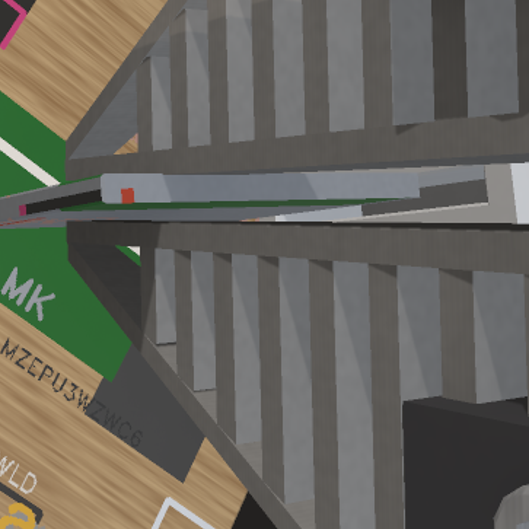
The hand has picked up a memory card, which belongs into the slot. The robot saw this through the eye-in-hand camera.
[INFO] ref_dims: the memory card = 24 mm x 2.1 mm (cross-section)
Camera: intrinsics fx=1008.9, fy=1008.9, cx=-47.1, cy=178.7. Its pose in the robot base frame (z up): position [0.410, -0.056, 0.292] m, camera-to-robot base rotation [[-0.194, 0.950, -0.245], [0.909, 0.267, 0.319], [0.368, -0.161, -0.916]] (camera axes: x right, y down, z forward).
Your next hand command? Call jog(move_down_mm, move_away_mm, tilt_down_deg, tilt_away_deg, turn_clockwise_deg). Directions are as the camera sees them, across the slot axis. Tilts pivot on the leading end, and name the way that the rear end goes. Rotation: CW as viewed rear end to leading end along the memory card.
jog(0.0, 0.1, 0, 0, 0)

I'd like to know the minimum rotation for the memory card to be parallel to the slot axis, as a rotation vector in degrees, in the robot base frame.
[0, 0, 0]

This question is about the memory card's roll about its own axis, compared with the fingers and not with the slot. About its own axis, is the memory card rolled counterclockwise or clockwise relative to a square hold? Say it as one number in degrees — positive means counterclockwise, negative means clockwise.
5

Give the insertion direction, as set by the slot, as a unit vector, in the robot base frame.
[-0.28, 0.96, -0.07]

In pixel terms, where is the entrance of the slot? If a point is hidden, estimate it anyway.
(368, 199)

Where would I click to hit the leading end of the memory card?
(313, 200)

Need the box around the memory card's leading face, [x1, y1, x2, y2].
[226, 172, 421, 221]

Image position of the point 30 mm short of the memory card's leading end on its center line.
(40, 205)

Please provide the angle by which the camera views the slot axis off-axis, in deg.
42 deg

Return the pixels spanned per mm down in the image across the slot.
10.2

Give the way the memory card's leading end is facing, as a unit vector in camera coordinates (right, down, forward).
[0.90, -0.01, 0.44]

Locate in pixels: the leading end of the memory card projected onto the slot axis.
(312, 200)

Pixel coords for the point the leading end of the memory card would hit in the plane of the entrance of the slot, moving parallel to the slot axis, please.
(369, 199)
